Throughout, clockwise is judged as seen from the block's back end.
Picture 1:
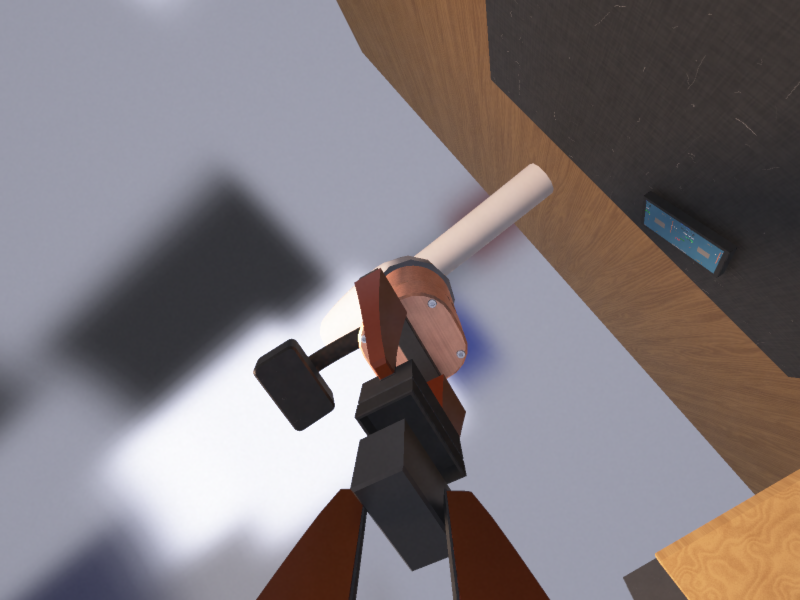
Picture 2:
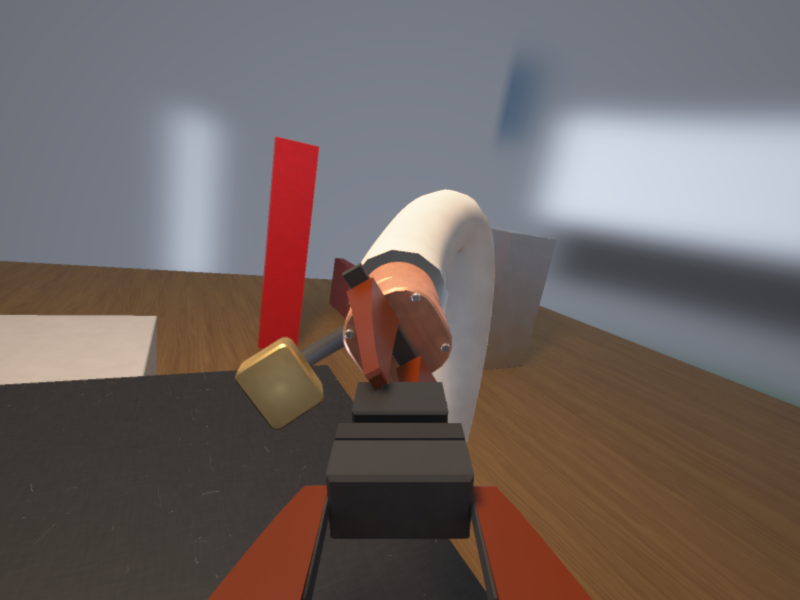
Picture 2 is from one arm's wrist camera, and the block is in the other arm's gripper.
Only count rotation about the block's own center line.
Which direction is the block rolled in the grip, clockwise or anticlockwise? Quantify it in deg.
30° anticlockwise
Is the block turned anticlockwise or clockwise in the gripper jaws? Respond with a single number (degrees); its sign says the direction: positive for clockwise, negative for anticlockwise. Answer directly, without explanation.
-30
